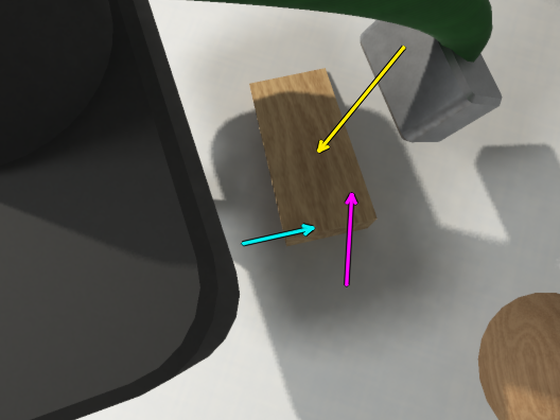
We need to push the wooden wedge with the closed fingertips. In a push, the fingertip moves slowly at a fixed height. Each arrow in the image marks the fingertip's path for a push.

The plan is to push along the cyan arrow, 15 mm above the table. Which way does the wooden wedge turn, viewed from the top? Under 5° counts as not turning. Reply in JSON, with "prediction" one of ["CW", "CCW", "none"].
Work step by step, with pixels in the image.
The push goes from [243, 243] to [312, 228].
In the image, it goes mostly right.
The center of mass is at [312, 169]. Projected to the push's height, it's at [313, 164].
The push's line passes below the center of mass.
Pushing right, below the center of mass, turns it counterclockwise.
Answer: {"prediction": "CCW"}
